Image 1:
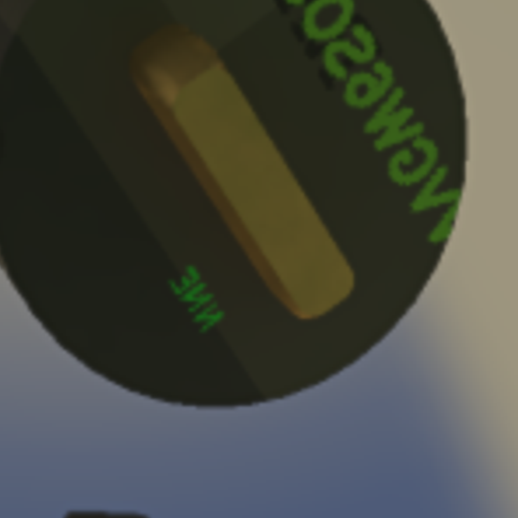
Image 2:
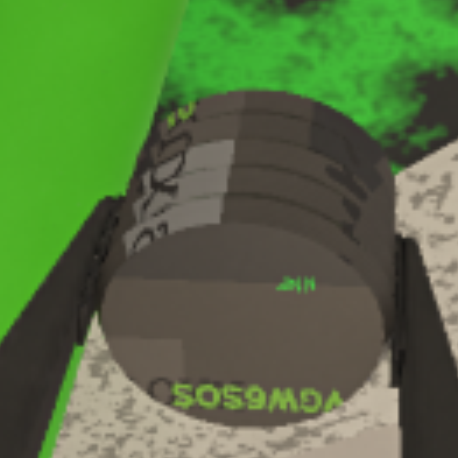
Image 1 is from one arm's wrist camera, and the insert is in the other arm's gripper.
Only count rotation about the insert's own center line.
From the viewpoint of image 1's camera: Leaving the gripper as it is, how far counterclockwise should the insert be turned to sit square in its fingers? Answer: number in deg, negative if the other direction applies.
7
